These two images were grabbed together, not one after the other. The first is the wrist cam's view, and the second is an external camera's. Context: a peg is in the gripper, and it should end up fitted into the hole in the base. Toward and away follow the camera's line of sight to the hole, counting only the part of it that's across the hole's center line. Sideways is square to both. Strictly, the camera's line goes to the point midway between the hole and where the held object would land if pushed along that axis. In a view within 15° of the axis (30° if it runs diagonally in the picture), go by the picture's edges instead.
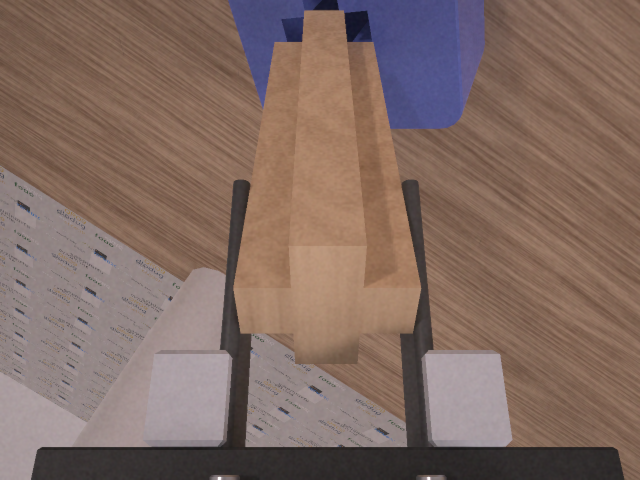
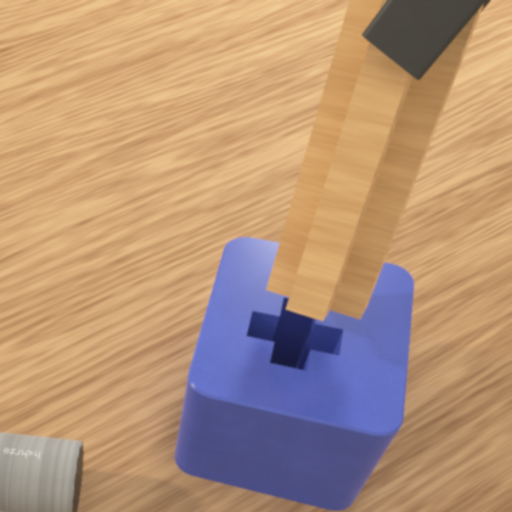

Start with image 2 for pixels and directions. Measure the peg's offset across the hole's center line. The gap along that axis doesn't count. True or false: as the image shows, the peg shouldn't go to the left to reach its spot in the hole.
False
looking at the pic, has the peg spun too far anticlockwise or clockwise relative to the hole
clockwise
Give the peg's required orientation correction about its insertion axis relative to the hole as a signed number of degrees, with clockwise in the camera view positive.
-13°
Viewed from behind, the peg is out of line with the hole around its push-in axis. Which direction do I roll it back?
Counterclockwise
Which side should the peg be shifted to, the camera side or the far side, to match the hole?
The camera side, 4.4 mm.
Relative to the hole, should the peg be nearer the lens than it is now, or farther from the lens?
Nearer
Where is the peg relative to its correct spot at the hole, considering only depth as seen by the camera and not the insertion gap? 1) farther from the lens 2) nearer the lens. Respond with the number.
1
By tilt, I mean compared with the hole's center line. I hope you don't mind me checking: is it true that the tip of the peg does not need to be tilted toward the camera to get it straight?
Yes
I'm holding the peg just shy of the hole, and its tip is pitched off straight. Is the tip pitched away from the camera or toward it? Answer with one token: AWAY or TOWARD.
TOWARD
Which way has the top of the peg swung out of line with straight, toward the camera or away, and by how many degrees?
Away from the camera, 21°
